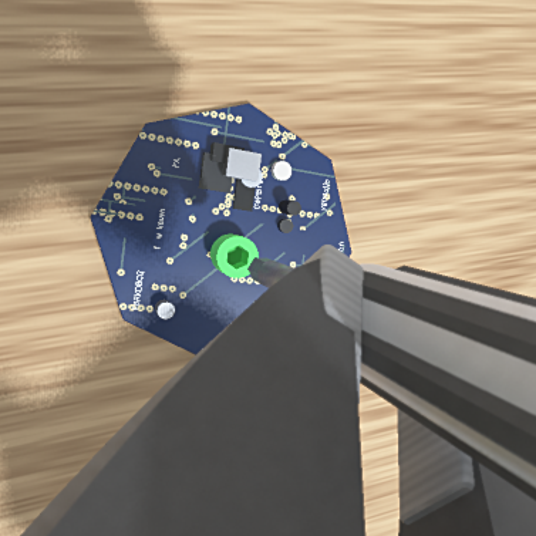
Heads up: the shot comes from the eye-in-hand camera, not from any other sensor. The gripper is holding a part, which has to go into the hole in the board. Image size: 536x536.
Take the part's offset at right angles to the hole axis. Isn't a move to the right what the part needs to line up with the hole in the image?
Yes

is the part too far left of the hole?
yes

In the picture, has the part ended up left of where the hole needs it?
Yes
